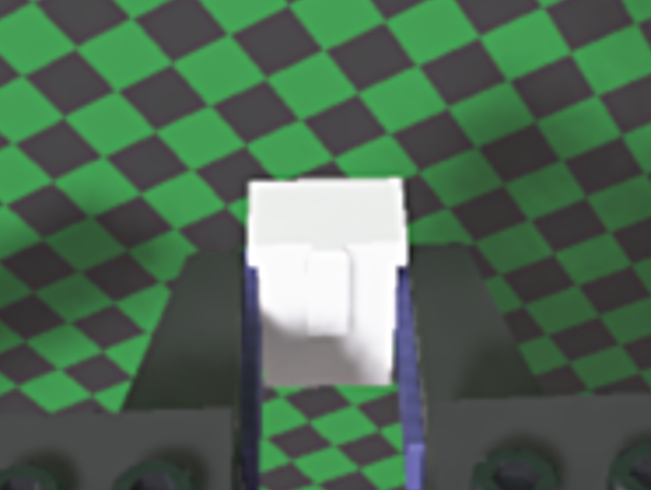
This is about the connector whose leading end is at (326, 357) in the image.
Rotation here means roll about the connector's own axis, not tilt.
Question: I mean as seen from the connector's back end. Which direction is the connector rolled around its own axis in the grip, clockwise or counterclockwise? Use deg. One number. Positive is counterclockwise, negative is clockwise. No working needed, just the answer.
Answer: 0
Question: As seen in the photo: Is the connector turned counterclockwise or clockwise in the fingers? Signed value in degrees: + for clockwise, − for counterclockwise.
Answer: 0
